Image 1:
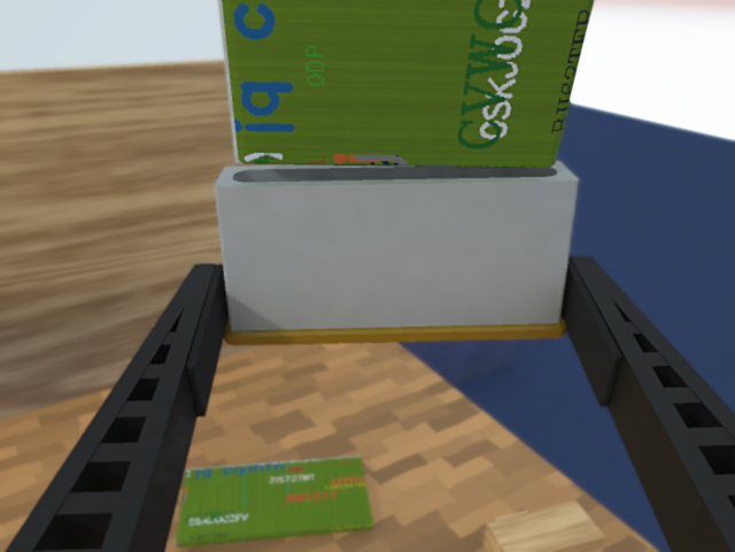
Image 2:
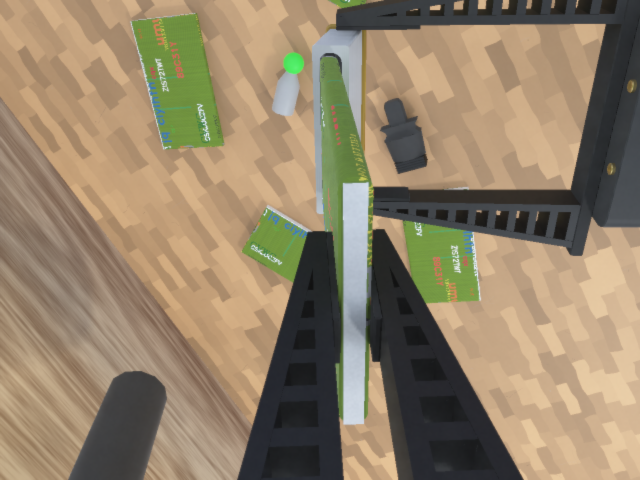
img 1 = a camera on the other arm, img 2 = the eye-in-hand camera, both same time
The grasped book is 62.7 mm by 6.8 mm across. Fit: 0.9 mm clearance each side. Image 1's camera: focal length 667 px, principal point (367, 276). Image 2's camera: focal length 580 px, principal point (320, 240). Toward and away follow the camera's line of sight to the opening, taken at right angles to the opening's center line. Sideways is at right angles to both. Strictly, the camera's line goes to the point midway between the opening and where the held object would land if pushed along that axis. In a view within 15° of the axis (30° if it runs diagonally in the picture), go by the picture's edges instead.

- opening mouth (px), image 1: (395, 173)
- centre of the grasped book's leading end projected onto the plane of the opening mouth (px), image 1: (396, 173)
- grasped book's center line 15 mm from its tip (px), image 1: (401, 86)
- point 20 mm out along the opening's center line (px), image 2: (320, 155)
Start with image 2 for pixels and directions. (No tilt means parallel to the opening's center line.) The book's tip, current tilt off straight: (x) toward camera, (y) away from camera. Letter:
y
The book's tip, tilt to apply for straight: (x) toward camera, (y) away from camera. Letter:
x
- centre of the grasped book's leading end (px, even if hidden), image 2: (330, 138)
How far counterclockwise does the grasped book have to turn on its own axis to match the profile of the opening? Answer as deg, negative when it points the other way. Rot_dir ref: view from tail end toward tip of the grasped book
0
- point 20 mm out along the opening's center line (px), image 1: (396, 69)
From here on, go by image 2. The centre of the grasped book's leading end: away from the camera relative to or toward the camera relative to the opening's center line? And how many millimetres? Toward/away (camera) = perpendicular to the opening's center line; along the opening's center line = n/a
0 mm
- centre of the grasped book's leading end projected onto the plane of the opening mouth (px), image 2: (331, 135)
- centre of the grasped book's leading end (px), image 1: (396, 158)
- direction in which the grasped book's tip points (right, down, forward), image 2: [-0.03, -0.47, 0.88]
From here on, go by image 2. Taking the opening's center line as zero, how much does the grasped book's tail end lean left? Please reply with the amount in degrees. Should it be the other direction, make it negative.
-11
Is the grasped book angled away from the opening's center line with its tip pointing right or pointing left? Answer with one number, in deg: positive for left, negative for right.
11
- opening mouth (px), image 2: (331, 136)
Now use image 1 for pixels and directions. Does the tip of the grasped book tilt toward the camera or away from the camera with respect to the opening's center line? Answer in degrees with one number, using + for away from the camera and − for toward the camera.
14
